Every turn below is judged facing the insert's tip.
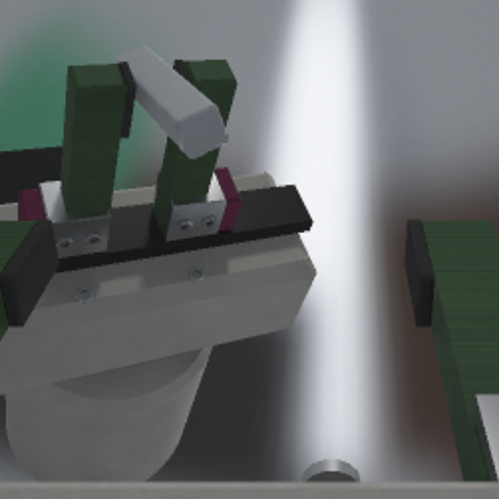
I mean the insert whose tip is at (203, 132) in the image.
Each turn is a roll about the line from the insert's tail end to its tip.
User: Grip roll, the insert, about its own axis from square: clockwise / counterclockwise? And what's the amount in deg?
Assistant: 21° counterclockwise
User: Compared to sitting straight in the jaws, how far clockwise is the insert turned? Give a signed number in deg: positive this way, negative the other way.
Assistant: -21
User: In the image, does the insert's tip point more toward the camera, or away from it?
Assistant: toward
